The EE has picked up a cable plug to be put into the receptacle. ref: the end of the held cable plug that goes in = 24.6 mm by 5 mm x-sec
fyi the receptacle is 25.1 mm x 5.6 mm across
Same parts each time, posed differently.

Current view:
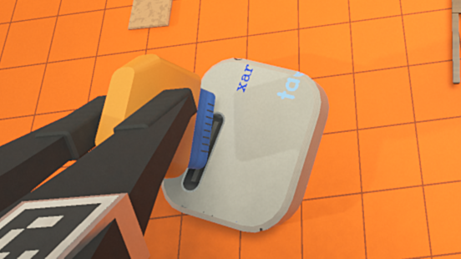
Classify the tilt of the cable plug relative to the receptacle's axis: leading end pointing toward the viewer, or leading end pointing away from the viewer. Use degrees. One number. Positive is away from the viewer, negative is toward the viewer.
-4
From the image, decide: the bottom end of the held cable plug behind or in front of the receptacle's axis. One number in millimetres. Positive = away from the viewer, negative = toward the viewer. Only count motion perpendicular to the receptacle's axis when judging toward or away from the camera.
-1.2
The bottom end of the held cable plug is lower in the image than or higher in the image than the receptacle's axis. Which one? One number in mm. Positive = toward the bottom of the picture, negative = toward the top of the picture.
-6.6
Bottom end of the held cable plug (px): (204, 129)

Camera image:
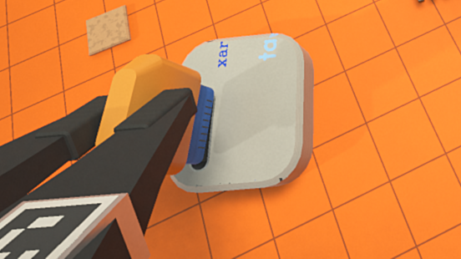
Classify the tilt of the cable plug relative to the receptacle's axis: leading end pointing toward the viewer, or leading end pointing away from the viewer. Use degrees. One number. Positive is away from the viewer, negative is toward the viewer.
0
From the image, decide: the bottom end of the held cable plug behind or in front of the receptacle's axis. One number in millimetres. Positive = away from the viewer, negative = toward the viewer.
-1.2
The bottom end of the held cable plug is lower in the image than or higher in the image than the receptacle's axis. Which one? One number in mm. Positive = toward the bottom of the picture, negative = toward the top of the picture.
-1.7
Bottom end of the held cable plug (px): (202, 124)

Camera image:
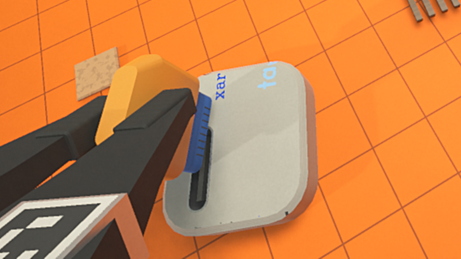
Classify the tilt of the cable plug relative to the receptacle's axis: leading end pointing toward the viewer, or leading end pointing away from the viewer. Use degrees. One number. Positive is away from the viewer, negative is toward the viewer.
0
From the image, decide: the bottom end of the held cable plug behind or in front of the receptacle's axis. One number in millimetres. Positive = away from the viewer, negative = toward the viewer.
4.5
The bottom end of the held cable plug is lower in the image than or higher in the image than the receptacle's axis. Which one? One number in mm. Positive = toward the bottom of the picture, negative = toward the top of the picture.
-9.5
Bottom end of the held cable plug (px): (199, 133)

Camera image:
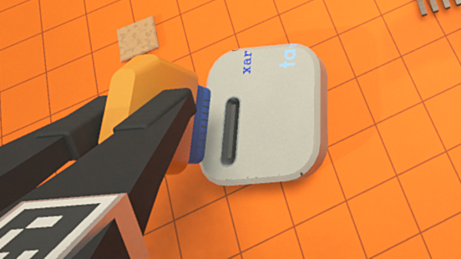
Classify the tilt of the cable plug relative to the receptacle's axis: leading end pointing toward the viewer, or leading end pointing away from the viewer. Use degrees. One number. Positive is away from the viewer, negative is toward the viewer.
0
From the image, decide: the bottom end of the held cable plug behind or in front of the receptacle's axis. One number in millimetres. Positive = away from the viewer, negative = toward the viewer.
0.0
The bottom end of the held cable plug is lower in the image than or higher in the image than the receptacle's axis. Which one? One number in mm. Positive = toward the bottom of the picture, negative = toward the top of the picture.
0.0
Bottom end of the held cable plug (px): (200, 124)

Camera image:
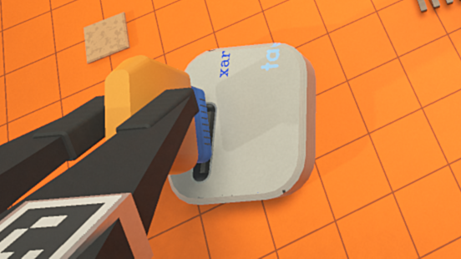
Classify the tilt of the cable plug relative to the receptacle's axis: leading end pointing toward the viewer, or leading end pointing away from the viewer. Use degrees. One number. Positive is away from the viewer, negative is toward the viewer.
0
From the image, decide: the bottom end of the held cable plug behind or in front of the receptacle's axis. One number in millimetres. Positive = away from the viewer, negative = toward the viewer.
0.8
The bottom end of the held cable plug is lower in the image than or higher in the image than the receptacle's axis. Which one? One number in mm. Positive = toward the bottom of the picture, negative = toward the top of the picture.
-5.0
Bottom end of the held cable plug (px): (201, 124)

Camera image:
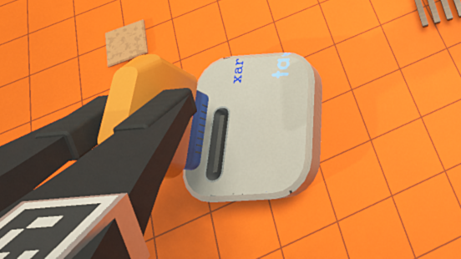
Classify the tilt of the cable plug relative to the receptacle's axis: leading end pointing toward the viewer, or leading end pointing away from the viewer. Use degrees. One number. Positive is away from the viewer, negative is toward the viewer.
0
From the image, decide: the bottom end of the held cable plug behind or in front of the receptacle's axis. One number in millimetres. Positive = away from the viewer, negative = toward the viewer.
0.5
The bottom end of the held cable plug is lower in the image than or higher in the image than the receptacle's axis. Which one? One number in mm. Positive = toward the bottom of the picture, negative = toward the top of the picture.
-2.6
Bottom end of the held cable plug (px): (197, 130)
